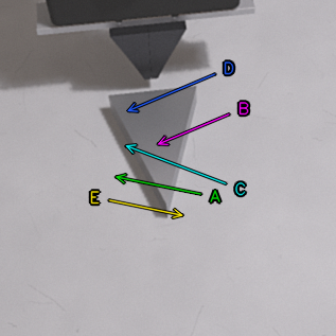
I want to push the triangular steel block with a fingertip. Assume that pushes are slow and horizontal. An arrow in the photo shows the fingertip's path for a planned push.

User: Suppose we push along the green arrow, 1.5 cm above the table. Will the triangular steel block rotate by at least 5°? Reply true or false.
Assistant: true

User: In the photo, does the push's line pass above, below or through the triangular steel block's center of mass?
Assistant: Below it

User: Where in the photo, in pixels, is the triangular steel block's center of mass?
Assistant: [157, 134]

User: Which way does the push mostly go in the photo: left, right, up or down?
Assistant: left

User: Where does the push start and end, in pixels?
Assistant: From [200, 194] to [116, 177]
